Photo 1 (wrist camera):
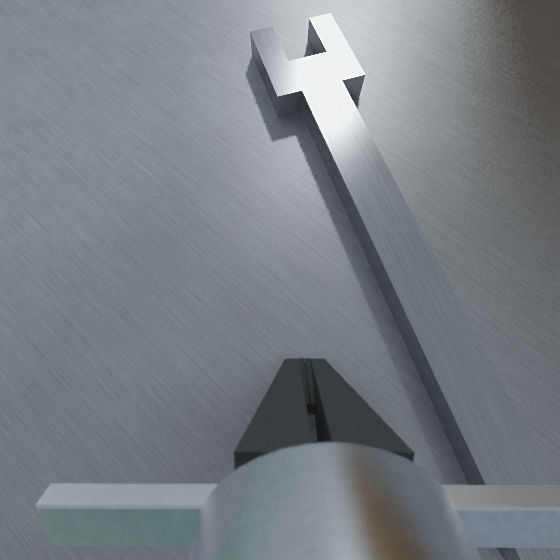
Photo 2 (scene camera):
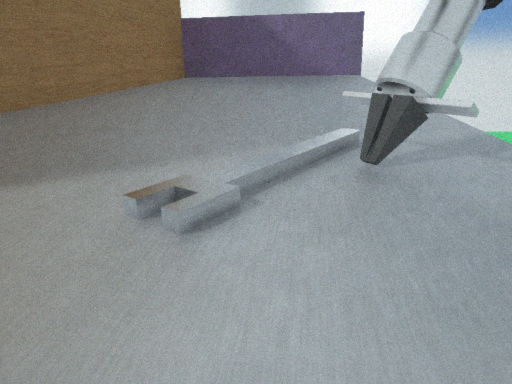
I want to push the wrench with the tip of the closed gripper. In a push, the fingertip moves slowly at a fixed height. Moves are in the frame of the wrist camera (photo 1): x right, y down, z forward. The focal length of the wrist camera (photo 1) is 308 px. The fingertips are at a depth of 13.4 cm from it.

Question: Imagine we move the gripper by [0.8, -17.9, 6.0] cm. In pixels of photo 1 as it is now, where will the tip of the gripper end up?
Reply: [309, 52]

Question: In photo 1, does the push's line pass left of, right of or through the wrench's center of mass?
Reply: Left of it

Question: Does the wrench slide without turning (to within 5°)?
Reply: No.
